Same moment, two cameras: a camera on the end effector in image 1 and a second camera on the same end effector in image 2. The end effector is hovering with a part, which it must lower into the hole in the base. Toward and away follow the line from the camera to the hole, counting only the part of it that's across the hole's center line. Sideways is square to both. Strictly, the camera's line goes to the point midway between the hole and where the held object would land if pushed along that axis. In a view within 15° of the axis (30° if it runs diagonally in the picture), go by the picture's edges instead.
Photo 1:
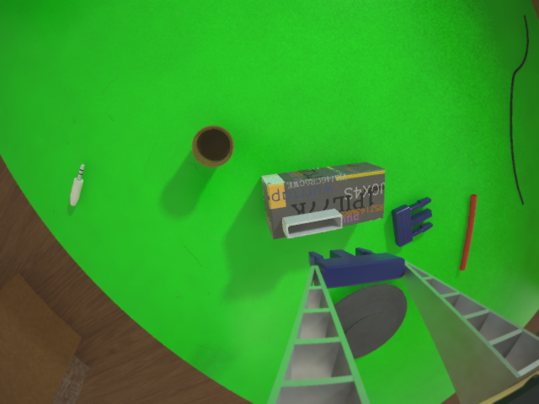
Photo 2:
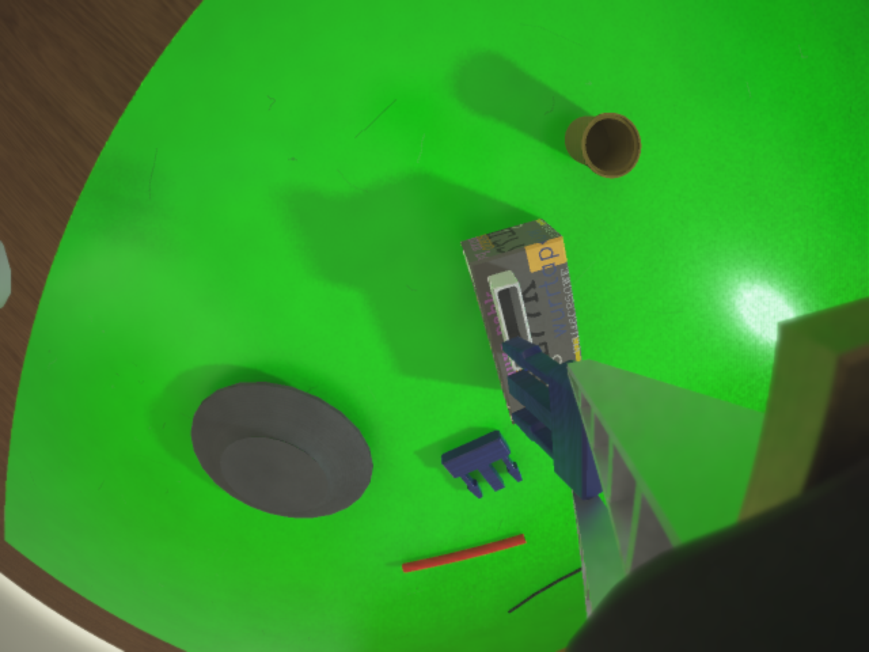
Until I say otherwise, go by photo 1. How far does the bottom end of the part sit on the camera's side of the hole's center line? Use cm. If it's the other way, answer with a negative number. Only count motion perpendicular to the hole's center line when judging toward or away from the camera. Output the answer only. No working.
-0.8
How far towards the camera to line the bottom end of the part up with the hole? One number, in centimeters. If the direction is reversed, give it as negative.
+0.8
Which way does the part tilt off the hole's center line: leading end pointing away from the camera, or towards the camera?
away
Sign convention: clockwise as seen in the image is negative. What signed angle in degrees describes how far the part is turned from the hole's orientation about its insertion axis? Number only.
-6
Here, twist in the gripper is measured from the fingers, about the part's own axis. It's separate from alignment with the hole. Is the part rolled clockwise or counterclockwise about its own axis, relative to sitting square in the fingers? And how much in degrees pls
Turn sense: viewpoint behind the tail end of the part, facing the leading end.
2° counterclockwise
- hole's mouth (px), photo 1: [315, 226]
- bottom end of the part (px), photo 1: [335, 255]
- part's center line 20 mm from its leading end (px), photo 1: [347, 262]
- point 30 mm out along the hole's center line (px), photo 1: [331, 246]
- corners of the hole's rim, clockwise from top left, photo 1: [287, 226], [340, 216], [341, 227], [288, 237]
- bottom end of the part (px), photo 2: [515, 380]
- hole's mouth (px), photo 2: [516, 329]
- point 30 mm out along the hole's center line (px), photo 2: [534, 369]
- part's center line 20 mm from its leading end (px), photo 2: [547, 406]
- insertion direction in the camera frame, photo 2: [-0.06, -0.47, 0.88]
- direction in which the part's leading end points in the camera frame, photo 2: [-0.35, -0.31, 0.88]
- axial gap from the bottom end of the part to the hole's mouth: 2.9 cm
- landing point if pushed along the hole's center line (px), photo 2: [500, 340]
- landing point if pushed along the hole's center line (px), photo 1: [319, 235]
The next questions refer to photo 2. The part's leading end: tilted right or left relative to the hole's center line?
left
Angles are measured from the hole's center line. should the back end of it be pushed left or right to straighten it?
left
